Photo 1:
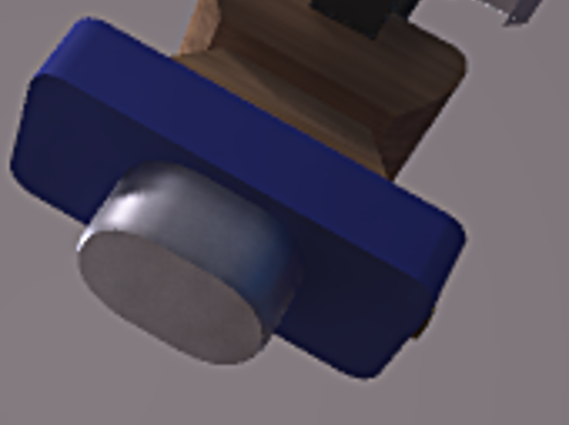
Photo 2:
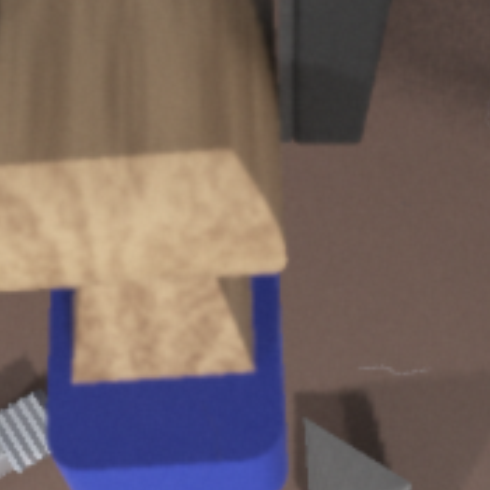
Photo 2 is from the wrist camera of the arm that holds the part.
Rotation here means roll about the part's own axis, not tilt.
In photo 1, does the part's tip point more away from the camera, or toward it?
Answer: Toward

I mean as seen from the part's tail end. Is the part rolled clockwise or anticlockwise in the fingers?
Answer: Anticlockwise
